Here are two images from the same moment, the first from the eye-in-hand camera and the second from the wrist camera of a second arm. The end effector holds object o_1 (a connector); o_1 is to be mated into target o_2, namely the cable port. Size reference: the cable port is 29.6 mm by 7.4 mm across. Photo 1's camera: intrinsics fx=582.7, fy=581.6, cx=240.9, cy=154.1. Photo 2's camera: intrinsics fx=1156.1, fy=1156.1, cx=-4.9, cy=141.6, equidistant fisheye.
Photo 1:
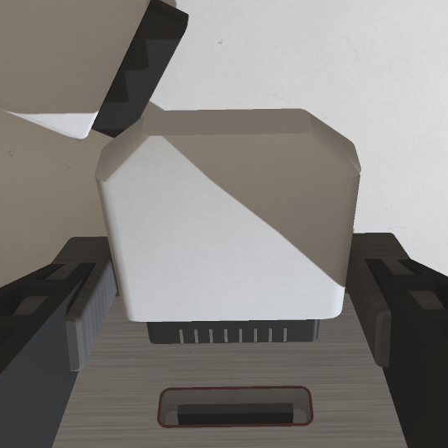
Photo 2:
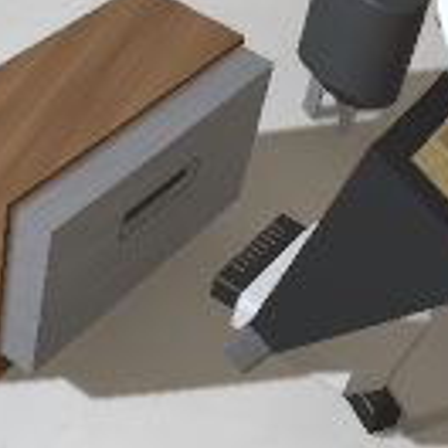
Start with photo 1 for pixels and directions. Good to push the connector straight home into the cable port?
Yes. It's lined up and straight, so guide it straight in.
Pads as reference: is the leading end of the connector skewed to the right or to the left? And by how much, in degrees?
0°
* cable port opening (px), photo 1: [235, 406]
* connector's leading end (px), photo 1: [233, 327]
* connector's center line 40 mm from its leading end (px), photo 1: [227, 138]
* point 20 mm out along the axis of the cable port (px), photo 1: [233, 344]
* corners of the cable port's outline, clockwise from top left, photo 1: [163, 390], [307, 388], [311, 423], [159, 425]
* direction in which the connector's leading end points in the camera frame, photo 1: [0.01, 0.81, 0.59]
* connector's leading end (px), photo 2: [247, 252]
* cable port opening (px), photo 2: [160, 197]
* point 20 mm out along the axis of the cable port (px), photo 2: [230, 241]
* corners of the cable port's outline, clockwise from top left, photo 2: [123, 216], [198, 157], [193, 180], [118, 240]
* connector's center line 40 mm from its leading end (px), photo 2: [397, 346]
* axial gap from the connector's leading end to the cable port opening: 24.8 mm
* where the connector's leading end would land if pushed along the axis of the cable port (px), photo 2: [159, 198]
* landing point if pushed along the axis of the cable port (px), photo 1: [236, 406]
